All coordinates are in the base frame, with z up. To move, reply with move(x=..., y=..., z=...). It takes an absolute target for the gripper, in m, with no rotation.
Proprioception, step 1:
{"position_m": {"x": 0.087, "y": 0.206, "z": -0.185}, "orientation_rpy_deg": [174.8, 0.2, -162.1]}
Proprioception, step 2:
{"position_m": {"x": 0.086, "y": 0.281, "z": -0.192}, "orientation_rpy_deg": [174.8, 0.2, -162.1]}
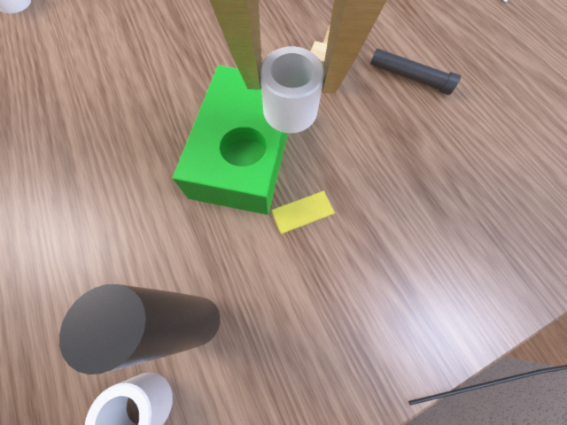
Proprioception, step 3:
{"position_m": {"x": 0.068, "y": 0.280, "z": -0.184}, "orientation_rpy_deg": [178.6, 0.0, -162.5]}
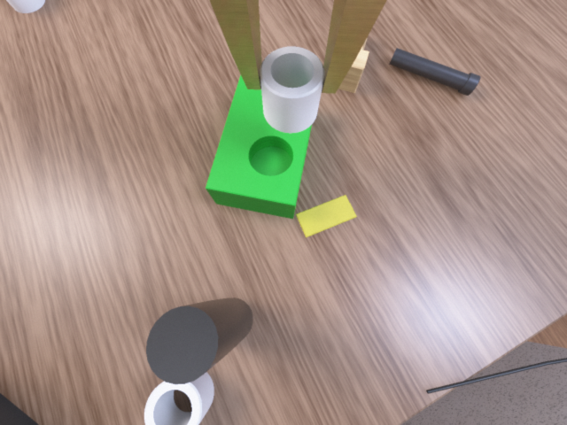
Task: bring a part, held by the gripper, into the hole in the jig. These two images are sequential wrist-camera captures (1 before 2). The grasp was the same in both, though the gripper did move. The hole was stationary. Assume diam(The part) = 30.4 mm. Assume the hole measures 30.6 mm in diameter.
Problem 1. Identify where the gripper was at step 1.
{"x": 0.087, "y": 0.206, "z": -0.185}
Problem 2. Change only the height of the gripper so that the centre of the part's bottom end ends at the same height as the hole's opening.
move(x=0.068, y=0.280, z=-0.219)
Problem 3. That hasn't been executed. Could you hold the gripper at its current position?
move(x=0.068, y=0.280, z=-0.184)
